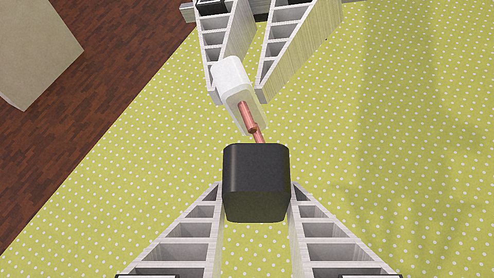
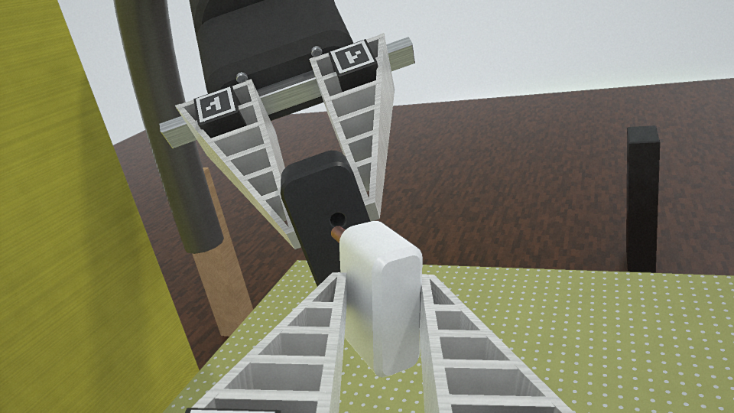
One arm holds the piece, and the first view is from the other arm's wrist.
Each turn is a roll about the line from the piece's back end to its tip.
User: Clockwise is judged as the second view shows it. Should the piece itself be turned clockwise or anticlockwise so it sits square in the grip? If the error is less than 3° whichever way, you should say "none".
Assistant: none
